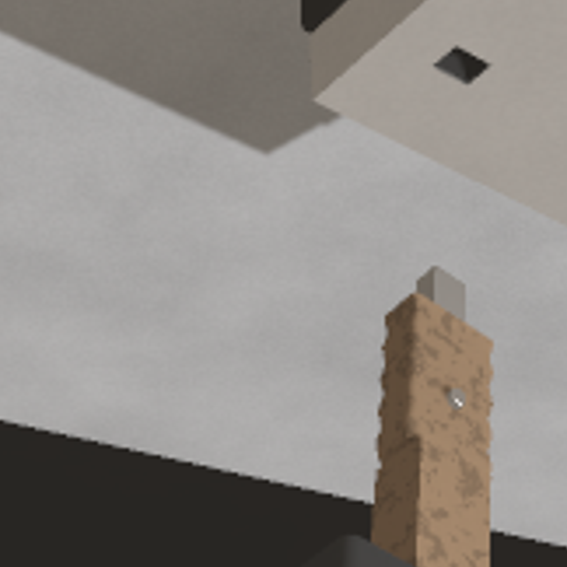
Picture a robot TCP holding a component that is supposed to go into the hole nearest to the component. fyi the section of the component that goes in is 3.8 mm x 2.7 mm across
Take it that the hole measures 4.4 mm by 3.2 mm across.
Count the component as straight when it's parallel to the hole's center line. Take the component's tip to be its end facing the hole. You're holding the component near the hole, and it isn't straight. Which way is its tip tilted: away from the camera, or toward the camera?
away
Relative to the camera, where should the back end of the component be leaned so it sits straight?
Away from the camera
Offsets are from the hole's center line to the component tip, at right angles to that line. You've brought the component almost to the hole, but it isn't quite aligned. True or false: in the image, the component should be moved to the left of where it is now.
False
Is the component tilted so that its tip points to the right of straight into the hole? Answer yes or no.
yes
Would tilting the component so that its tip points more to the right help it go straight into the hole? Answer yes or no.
no
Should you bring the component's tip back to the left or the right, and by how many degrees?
The left, 5°
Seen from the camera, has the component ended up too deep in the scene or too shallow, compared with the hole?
Too deep
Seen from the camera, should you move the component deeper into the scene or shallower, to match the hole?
Shallower
